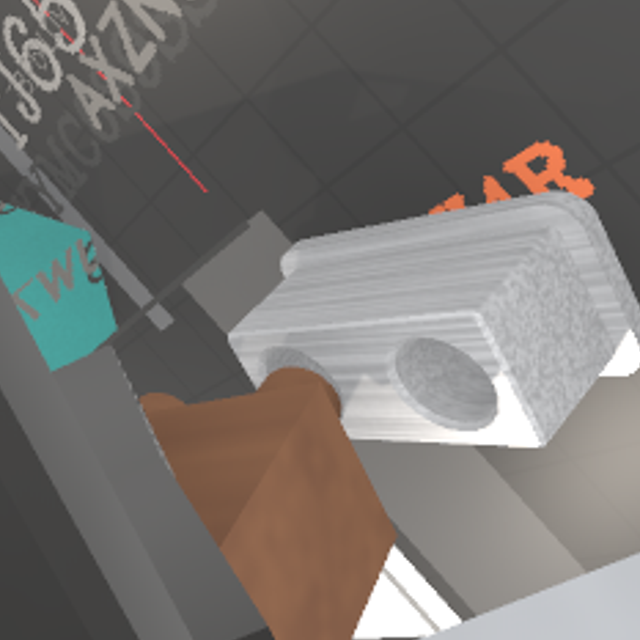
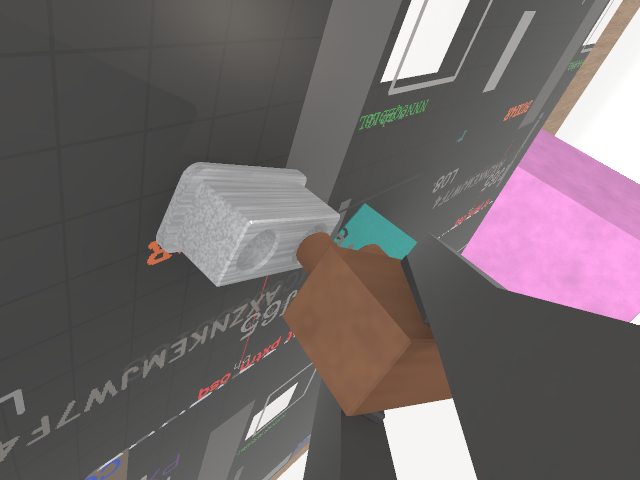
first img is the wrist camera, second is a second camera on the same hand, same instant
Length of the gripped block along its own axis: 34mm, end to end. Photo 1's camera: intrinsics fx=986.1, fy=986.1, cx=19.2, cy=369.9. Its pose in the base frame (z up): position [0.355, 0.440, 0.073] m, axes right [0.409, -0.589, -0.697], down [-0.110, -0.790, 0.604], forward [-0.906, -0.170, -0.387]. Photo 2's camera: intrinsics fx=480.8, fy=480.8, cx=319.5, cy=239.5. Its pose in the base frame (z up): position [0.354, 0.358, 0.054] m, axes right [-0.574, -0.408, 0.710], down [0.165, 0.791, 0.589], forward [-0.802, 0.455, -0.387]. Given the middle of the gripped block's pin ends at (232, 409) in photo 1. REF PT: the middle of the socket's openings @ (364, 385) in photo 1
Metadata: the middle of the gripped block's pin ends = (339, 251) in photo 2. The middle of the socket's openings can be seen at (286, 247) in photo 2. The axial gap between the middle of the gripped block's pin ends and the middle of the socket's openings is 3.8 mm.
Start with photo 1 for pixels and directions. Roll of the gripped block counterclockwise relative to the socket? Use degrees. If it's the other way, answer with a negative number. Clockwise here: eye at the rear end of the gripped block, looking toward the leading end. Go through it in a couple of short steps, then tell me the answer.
Across its leading end, its midline runs from (216, 378) to (248, 438)
Matched to the socket, that would run from (214, 379) to (249, 438)
So it's rolled about 3° clockwise
Answer: -3
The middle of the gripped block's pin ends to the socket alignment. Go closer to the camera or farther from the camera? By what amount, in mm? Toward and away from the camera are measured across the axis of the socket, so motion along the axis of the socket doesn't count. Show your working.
Photo 1: leading end at (232, 409), socket at (364, 385)
Photo 2: leading end at (339, 251), socket at (286, 247)
Let g be the gap along the axis, d the offset away from photo 1's camera, and s the offset to the right in photo 1
s ≈ -7.7 mm
In photo 1 it looks 10.5 mm out along the axis: 0.81 g + 0.59 d + 0.03 s = 10.5
In photo 2 it looks -6.9 mm across the axis (down is positive): -0.84 d - 0.54 s = -6.9
Solving: g = 3.7 mm, d = 13.2 mm
Answer: 13.2 mm closer
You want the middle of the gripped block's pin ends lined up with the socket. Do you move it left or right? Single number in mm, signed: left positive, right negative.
-7.7
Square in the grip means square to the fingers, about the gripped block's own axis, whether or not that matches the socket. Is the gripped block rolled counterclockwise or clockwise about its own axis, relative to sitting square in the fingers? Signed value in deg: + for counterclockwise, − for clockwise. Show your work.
Across its leading end, its midline runs from (216, 378) to (248, 438)
Square in the fingers, that would run from (218, 378) to (246, 439)
So it's rolled about 4° counterclockwise
Answer: 4
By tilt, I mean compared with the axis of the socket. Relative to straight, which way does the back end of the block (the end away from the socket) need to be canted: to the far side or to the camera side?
Far side
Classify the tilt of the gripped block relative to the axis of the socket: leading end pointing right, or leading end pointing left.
left
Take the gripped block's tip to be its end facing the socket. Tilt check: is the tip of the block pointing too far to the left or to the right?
left
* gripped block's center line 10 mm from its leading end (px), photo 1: (192, 466)
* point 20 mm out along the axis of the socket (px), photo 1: (233, 528)
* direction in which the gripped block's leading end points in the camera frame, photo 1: [0.53, -0.55, 0.65]
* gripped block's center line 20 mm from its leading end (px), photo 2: (395, 317)
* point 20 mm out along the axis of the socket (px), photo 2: (364, 315)
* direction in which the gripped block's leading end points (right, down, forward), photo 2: [-0.50, -0.61, 0.62]
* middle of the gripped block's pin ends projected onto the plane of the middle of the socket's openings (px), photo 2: (327, 241)
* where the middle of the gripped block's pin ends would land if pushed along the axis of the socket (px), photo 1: (253, 387)
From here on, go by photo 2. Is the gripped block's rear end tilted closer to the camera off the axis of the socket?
yes
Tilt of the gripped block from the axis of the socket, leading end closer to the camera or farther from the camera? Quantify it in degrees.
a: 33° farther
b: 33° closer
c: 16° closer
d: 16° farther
d
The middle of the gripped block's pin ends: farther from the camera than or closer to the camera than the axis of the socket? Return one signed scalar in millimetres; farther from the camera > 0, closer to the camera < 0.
13.8
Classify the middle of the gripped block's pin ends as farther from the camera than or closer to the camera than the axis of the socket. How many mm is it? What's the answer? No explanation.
13.8 mm farther
